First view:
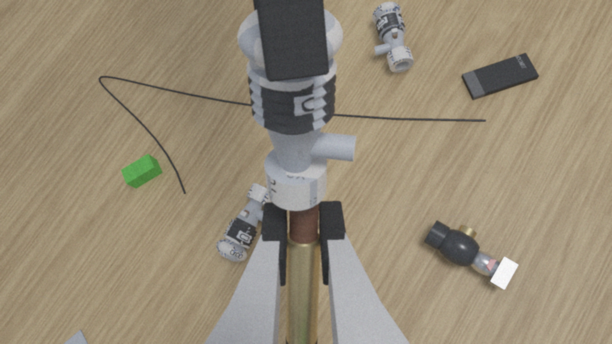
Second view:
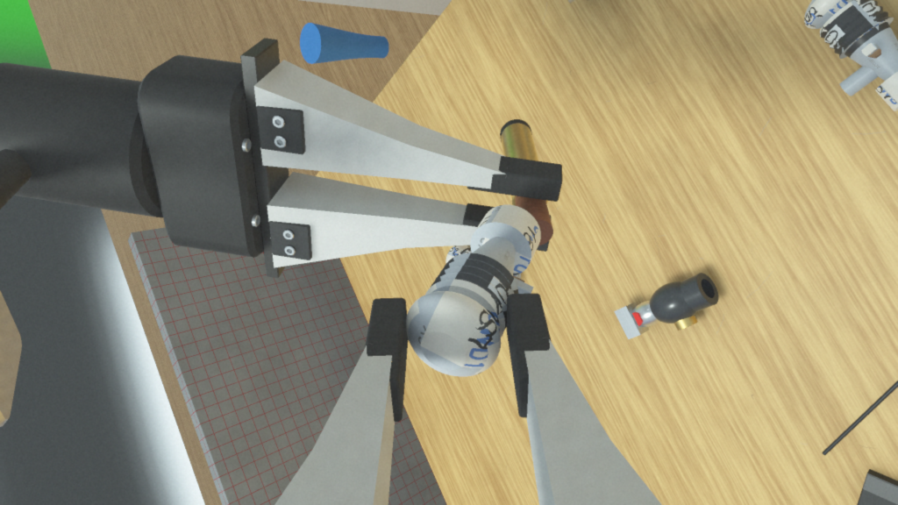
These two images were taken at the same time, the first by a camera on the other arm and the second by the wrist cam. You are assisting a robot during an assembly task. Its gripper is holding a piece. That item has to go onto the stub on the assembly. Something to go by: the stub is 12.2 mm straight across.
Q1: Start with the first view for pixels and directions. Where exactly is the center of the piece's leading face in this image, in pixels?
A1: [296, 188]
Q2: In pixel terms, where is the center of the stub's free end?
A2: [304, 187]
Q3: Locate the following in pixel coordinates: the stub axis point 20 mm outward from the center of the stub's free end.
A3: [305, 140]
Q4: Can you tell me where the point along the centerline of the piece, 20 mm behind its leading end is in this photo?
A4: [295, 148]
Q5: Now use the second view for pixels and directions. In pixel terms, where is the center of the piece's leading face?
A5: [511, 231]
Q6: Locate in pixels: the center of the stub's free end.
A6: [537, 233]
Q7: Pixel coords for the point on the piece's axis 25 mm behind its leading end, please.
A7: [490, 267]
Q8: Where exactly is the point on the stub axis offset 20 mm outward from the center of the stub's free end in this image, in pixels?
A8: [544, 266]
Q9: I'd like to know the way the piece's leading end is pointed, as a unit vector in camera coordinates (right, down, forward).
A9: [0.36, -0.52, 0.77]
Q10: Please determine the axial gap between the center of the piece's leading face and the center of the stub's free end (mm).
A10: 4
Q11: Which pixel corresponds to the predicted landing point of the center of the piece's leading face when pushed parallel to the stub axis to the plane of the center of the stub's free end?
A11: [510, 224]
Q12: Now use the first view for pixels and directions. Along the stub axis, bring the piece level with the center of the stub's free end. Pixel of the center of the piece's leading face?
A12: [296, 199]
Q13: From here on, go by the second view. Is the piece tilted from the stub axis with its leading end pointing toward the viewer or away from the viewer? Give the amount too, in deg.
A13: 9 deg away
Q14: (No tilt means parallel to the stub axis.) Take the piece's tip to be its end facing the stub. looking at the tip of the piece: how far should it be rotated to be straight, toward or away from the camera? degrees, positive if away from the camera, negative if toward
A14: -9°
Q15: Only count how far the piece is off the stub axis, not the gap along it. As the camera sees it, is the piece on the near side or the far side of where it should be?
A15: the near side
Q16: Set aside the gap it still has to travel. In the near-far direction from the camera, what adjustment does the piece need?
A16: Move it farther from the camera.
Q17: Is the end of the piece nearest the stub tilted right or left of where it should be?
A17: right
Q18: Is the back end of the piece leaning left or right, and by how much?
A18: Left, 20°
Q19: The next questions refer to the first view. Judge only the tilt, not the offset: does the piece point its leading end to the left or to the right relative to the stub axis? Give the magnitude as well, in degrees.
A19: 2 deg right
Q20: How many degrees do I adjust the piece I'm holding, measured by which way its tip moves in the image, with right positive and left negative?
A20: -2°
